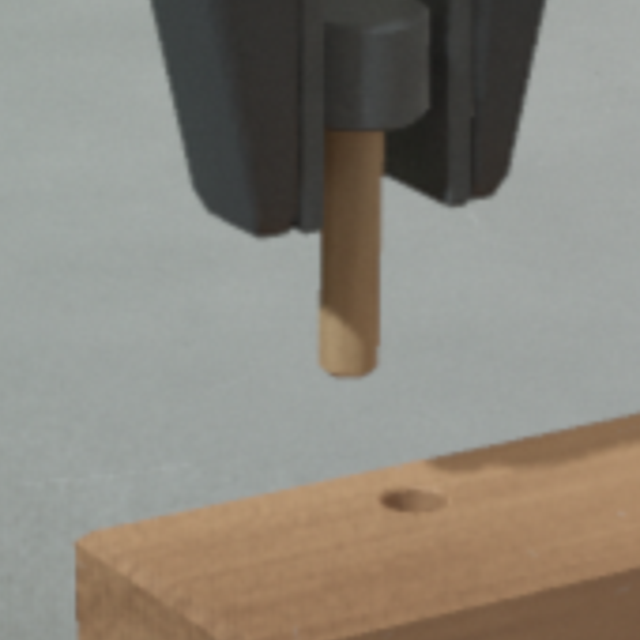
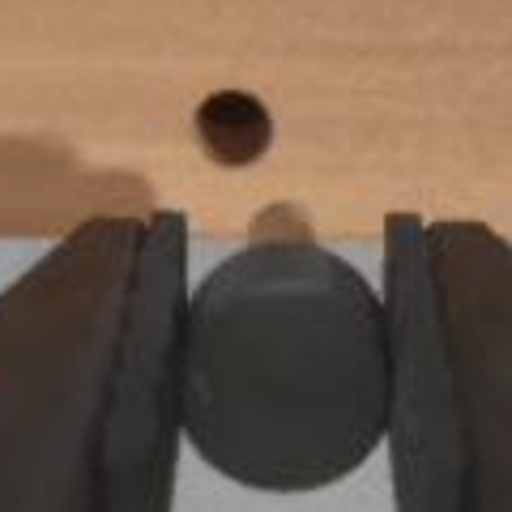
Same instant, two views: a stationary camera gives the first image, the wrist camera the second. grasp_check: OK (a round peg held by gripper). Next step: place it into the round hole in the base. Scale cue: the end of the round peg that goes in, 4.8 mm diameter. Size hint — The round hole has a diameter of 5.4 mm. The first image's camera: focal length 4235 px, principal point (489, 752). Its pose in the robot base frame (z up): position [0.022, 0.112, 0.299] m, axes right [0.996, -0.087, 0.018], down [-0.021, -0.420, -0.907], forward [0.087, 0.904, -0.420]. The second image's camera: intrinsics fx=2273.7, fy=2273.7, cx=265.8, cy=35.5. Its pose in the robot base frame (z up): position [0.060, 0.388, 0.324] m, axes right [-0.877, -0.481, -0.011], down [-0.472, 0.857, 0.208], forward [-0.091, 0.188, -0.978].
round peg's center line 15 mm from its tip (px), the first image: (351, 187)
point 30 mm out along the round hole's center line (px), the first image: (418, 131)
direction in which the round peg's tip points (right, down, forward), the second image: [0.01, -0.18, 0.98]

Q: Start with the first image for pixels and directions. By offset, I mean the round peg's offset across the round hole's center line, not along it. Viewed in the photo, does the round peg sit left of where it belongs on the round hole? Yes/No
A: Yes
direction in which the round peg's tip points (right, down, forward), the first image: [-0.03, 0.89, 0.45]

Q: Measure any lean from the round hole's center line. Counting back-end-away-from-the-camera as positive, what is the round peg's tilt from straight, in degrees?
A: -2 degrees
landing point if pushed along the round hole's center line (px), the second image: (283, 191)
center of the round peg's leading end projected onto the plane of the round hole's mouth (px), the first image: (347, 490)
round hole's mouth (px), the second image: (230, 129)
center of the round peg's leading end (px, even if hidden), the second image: (283, 235)
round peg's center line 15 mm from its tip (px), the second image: (284, 306)
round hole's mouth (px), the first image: (414, 499)

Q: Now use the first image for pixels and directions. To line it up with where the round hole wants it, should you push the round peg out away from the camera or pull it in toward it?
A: Pull in
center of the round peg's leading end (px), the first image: (348, 370)
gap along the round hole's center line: 10 mm

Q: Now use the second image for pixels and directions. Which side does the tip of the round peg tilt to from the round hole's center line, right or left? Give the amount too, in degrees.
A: 0 degrees
